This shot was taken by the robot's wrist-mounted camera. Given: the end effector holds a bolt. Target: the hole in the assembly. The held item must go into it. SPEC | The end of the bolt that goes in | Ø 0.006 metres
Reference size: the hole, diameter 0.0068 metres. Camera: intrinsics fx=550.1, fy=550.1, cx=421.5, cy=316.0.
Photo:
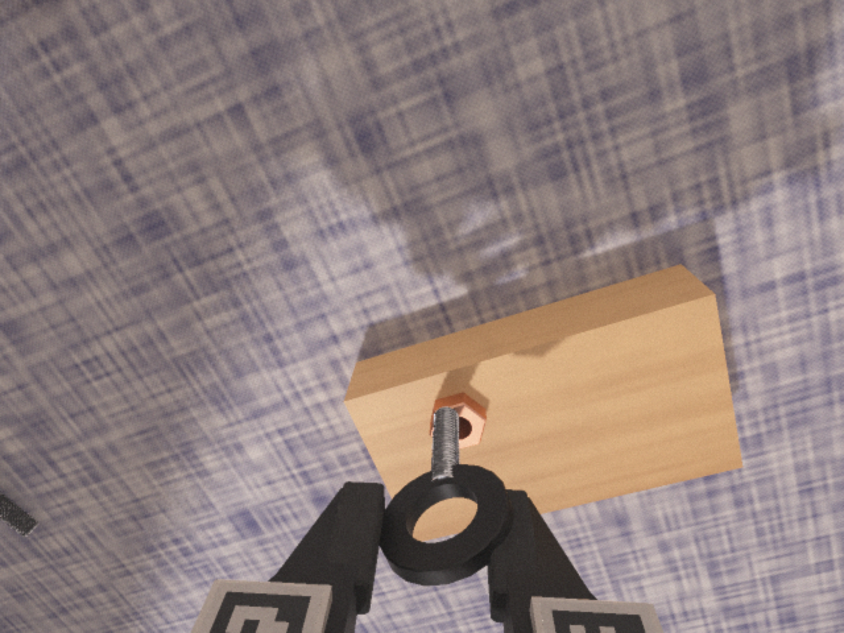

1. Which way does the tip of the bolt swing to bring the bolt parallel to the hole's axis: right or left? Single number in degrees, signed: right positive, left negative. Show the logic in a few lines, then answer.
Tip at x=446, y=416
30 mm back along its center line: x=444, y=512
If it were straight, that would be at x=444, y=512
The difference has a component of 0.0 px left
At about 5.47 px/mm, that's 0.0 / 5.47 = 0.0 mm
Its tail end leans asin(0.0 / 30) = 0° that way
Final answer: 0
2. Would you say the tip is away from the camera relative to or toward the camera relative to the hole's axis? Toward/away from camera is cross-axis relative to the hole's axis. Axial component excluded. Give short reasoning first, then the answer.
Tip at x=446, y=416, hole at x=457, y=428
Gap along the axis ≈ 0.2 mm
Pushed straight in, it lands at x=446, y=416
Its miss has a component of 12.1 px toward the camera
Scale that way ≈ 3.54 px/mm
Offset = 12.1 / 3.54 = 3.4 mm
Final answer: Toward
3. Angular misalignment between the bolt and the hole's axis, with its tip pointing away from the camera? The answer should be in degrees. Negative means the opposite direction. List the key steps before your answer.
If it were straight, the bolt would be seen about 35° from end-on
It's seen about 35° from end-on
Its tail end leans 35 - 35 = 0°
Final answer: 0
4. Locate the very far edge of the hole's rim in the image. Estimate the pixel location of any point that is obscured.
x=457, y=440
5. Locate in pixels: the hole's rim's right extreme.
x=472, y=428
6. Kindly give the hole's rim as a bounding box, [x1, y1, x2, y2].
[443, 416, 472, 440]
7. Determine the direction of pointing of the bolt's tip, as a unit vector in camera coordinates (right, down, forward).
[0.05, -0.42, 0.91]
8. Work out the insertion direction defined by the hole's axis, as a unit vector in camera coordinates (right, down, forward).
[0.05, -0.42, 0.91]
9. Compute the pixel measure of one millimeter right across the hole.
4.3
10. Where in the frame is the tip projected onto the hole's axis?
x=457, y=428
